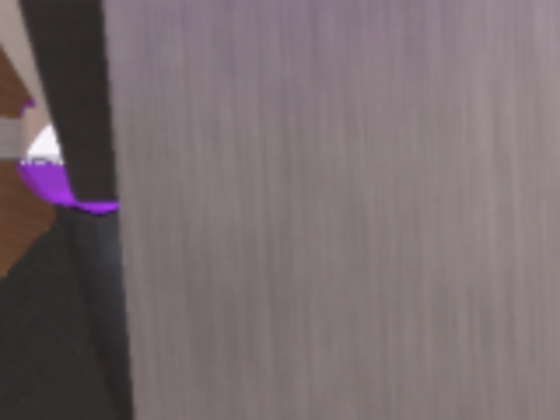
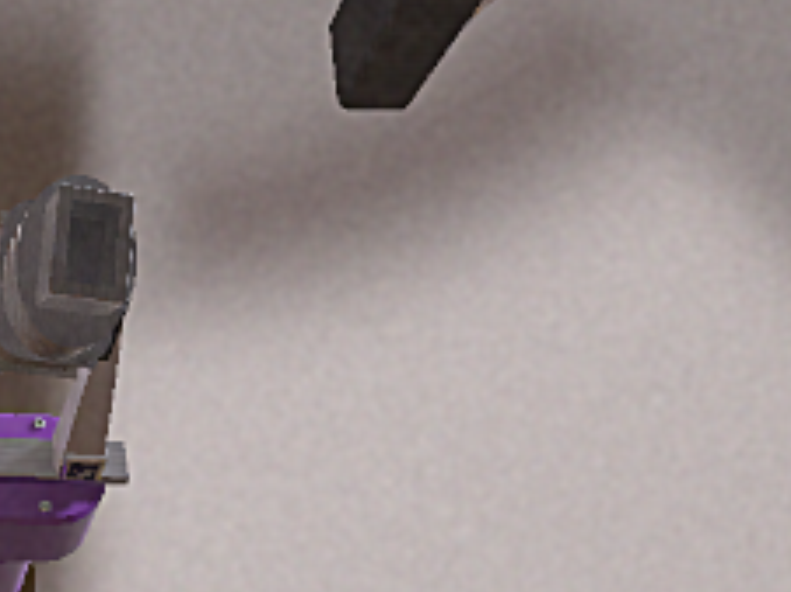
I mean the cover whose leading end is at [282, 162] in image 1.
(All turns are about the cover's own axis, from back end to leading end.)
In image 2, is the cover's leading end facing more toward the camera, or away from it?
Toward
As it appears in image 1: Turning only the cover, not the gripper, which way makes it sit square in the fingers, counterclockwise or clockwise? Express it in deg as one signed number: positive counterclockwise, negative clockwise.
-4.4
